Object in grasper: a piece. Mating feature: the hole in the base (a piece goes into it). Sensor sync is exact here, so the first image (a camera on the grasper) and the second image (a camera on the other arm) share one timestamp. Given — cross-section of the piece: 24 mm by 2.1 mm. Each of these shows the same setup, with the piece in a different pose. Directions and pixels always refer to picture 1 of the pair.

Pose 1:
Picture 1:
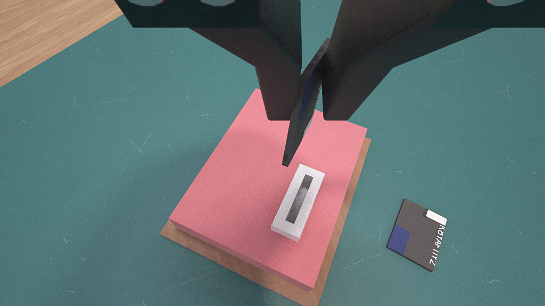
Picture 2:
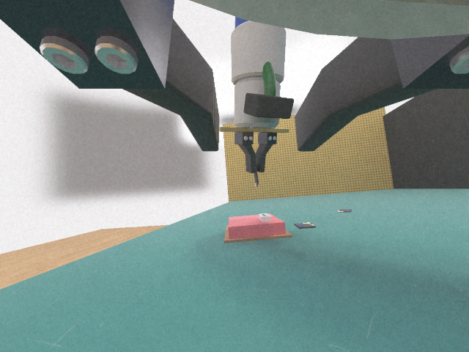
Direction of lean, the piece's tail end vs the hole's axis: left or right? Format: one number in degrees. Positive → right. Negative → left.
0

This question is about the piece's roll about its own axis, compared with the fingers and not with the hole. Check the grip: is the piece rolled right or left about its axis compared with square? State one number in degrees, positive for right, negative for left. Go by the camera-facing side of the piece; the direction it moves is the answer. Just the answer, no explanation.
-24
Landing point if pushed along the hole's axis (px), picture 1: (286, 194)
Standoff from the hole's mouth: 44.2 mm

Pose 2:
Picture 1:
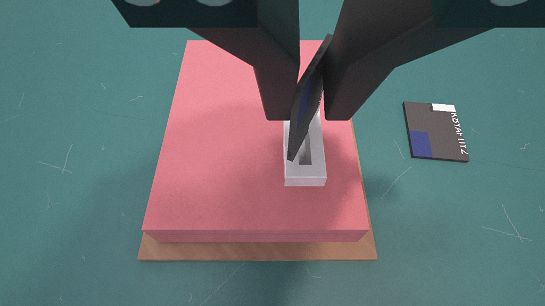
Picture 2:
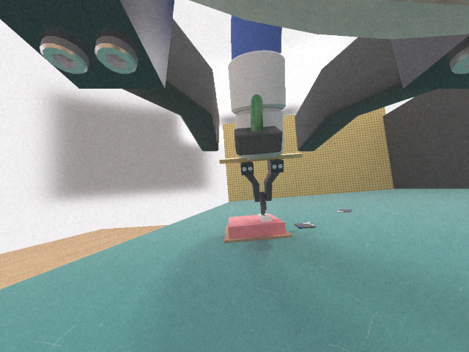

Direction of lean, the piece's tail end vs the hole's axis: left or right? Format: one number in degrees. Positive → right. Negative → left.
0

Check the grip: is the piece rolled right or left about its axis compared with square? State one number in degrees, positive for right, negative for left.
-26
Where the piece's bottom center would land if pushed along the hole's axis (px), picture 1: (303, 137)
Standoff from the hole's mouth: 1.8 mm

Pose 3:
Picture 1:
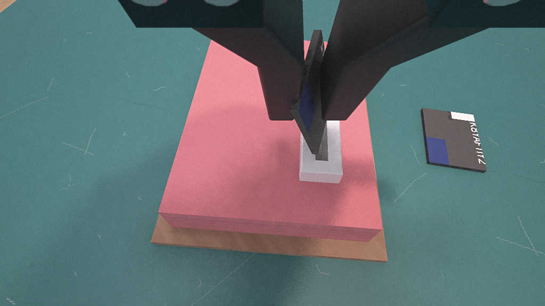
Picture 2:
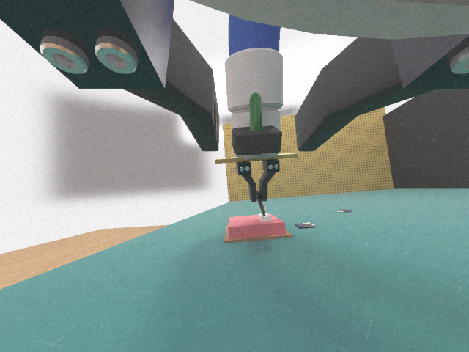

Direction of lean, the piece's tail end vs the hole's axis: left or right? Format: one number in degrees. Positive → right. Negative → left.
-13

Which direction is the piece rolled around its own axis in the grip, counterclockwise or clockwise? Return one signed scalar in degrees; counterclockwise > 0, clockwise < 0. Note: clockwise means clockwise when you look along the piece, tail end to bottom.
-17
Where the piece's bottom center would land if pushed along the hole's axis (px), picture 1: (321, 129)
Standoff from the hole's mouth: 3.7 mm

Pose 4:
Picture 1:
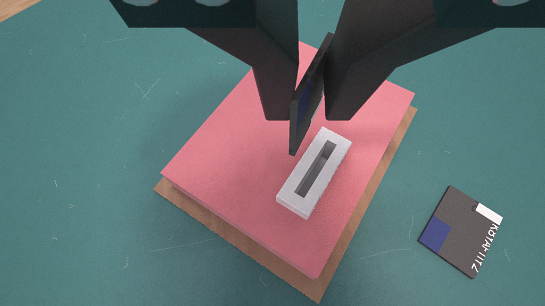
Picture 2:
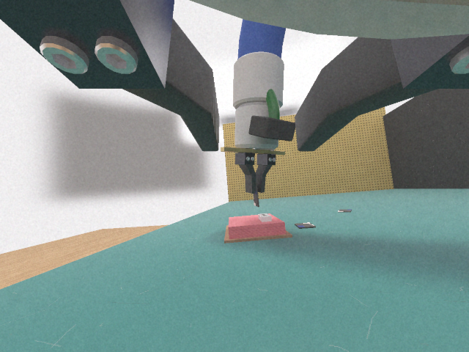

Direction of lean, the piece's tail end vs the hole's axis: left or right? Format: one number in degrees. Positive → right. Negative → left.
-2

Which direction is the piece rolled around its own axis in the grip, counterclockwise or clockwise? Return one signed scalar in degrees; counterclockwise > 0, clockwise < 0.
-26
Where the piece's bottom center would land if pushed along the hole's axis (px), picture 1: (302, 145)
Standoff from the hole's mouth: 13.4 mm
